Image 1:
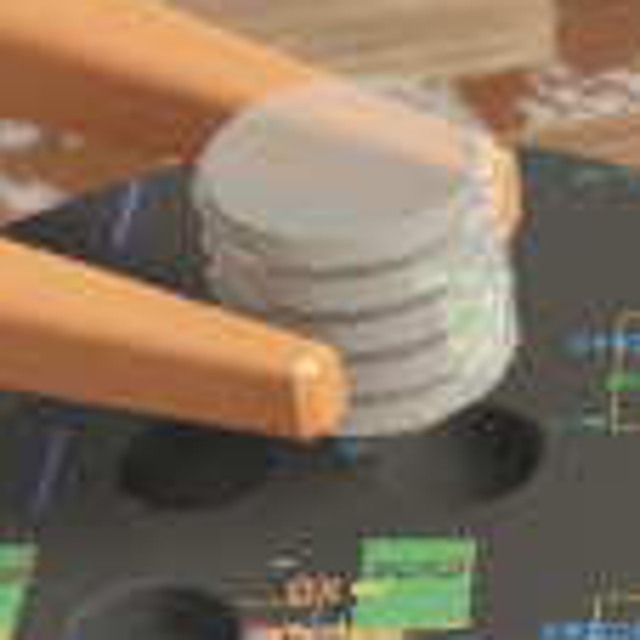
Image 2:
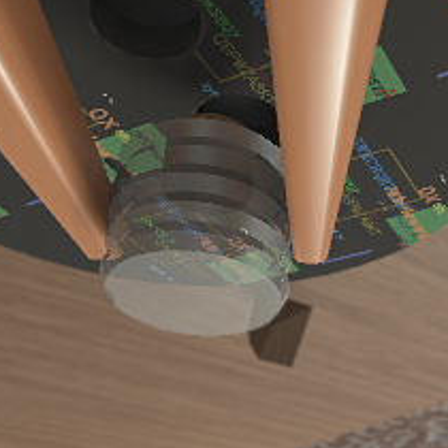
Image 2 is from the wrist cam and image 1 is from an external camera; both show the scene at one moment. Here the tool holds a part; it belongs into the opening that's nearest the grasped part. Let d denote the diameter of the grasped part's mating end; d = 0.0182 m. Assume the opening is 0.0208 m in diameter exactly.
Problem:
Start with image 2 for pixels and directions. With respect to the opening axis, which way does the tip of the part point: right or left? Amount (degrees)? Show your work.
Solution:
Tip at (211, 141)
30 mm back along its center line: (198, 265)
If it were straight, that would be at (198, 265)
The difference has a component of 0.0 px left
At about 5.31 px/mm, that's 0.0 / 5.31 = 0.0 mm
Its tail end leans asin(0.0 / 30) = 0° that way
Final answer: 0 degrees
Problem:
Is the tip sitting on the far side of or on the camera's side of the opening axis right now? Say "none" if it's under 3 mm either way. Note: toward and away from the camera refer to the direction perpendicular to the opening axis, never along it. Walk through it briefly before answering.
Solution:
Image 2: tip at (211, 141), opening at (240, 129)
Image 1: tip at (382, 399), opening at (459, 451)
Let g be the gap along the axis, d the offset away from image 2's camera, and s the offset to the right in image 2
s ≈ -5.8 mm
In image 2 it looks 3.2 mm out along the axis: 0.77 g + 0.64 d + 0.01 s = 3.2
In image 1 it looks 7.7 mm out along the axis: 0.77 g - 0.47 d + 0.44 s = 7.7
Solving: g = 9.5 mm, d = -6.3 mm
Final answer: camera's side
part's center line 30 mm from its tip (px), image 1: (350, 202)
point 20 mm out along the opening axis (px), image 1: (441, 327)
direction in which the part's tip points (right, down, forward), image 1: [0.05, 0.74, 0.67]
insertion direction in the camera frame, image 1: [0.05, 0.74, 0.67]
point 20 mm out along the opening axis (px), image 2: (233, 204)
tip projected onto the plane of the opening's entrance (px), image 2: (215, 105)
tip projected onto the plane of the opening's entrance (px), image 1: (391, 456)
